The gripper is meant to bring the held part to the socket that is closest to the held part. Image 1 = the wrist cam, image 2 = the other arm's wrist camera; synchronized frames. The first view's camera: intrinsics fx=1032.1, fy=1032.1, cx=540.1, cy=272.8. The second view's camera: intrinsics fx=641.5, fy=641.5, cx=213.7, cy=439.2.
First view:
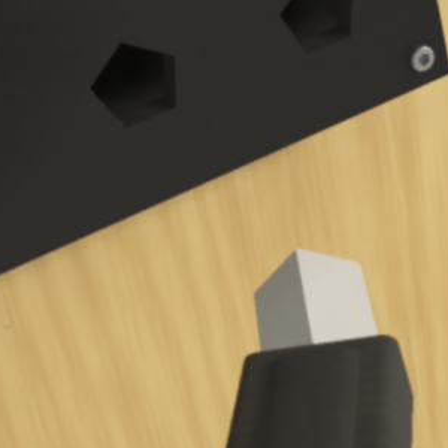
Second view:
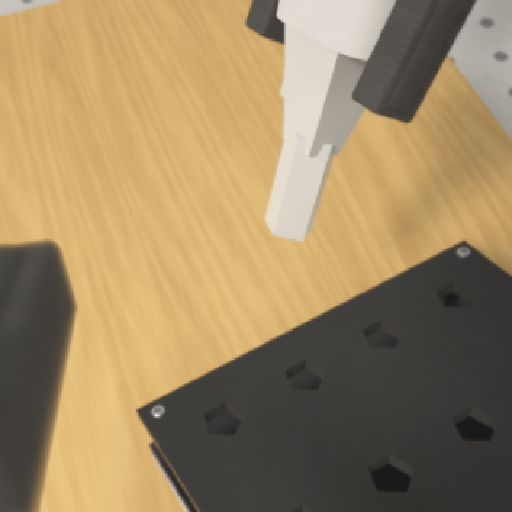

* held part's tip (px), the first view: (311, 288)
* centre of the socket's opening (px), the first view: (137, 85)
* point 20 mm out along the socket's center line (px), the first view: (189, 136)
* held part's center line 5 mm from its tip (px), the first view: (316, 316)
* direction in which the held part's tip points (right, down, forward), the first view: [-0.28, -0.60, 0.75]
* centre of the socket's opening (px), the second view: (305, 376)
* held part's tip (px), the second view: (287, 229)
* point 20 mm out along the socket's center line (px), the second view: (304, 331)
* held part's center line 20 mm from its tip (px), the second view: (310, 147)
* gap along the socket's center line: 51 mm
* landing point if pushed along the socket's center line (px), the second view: (291, 362)
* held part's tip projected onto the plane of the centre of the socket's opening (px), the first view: (156, 127)

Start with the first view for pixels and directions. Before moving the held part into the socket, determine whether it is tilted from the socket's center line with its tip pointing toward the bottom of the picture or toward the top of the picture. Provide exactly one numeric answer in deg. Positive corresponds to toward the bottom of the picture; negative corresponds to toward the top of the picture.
-4

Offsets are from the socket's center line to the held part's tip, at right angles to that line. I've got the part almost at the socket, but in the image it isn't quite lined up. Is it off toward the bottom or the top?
bottom

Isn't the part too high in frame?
No
